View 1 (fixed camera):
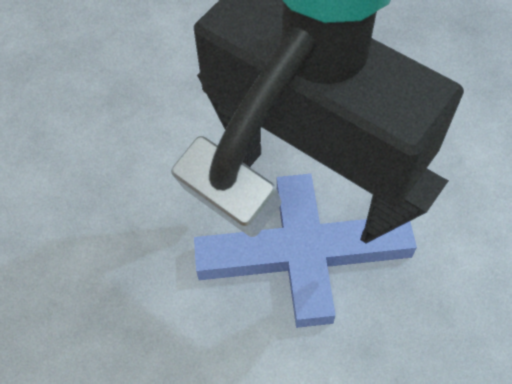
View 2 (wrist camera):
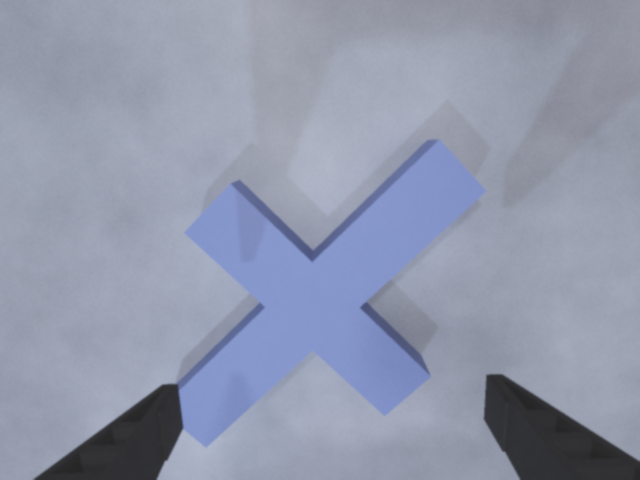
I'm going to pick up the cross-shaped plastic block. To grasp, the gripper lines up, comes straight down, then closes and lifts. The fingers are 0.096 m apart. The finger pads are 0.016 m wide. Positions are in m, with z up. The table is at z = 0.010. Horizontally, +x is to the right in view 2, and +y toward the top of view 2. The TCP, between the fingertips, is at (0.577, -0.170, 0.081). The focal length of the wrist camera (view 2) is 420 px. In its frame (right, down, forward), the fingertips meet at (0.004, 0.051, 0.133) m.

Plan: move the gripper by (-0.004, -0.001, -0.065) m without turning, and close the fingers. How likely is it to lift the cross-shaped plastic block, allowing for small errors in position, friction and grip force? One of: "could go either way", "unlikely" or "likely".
could go either way

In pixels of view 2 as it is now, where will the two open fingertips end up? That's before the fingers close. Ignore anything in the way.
(218, 323) and (422, 317)

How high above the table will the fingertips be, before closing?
0.005 m
